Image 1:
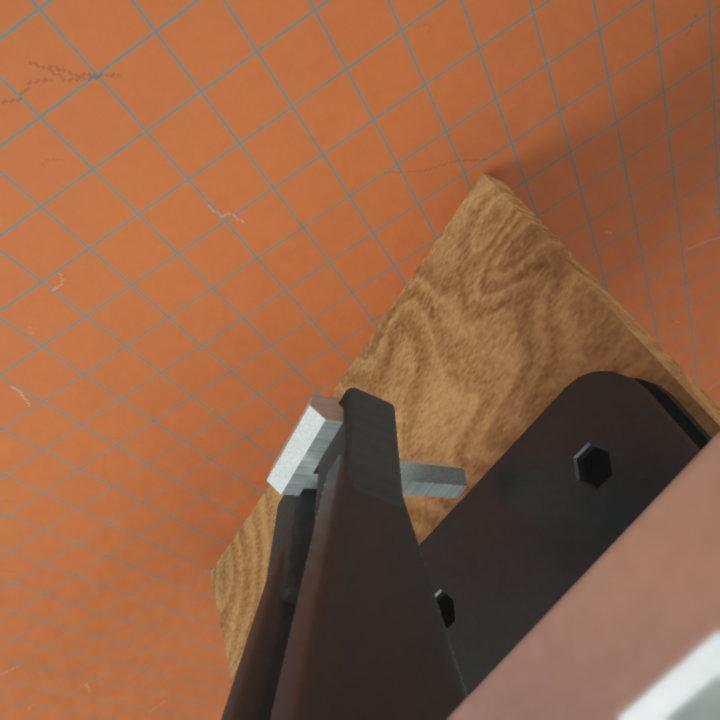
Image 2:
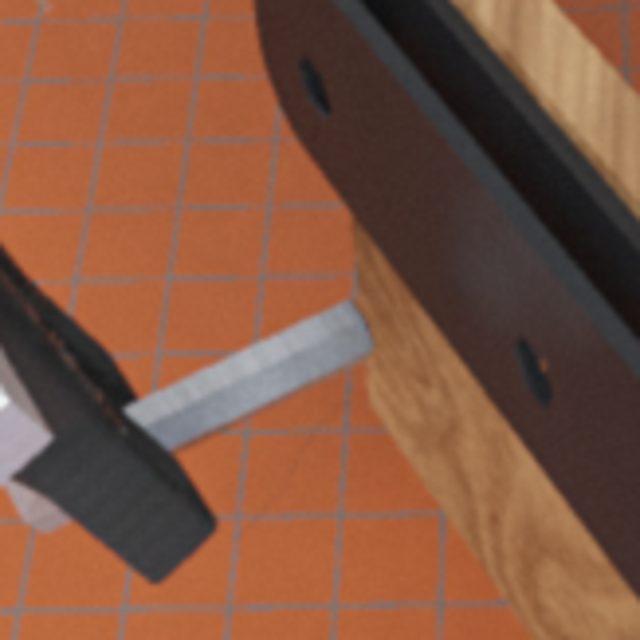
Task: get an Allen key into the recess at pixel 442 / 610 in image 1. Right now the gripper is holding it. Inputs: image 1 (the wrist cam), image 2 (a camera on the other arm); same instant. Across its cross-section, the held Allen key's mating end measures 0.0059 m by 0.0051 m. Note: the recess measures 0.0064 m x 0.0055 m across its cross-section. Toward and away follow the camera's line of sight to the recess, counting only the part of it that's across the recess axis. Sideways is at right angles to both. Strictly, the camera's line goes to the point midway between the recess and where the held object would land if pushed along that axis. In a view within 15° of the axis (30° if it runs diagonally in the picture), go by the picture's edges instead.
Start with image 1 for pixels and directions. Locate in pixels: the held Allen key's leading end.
(456, 480)
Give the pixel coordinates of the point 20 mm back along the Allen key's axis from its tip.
(362, 472)
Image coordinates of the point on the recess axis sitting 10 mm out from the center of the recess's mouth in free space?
(398, 613)
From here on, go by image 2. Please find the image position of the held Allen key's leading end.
(362, 327)
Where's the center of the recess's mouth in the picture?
(533, 372)
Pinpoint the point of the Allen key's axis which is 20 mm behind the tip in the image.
(168, 422)
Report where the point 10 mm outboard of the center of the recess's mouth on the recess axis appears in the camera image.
(432, 424)
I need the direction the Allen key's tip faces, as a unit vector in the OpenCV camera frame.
[0.86, -0.33, 0.39]
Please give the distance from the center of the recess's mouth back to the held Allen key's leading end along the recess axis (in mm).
6.1
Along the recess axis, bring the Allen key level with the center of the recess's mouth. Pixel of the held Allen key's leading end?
(418, 300)
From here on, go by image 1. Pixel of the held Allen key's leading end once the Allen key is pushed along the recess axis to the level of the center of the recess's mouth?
(481, 482)
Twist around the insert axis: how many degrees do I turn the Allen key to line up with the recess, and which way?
5°, clockwise
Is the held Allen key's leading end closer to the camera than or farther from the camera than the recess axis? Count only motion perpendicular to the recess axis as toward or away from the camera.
Closer
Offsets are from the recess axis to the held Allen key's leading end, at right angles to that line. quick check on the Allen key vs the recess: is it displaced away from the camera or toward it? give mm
toward the camera, 11.1 mm
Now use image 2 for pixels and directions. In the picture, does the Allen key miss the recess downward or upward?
It misses upward in the picture.
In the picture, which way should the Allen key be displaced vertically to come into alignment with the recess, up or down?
Down
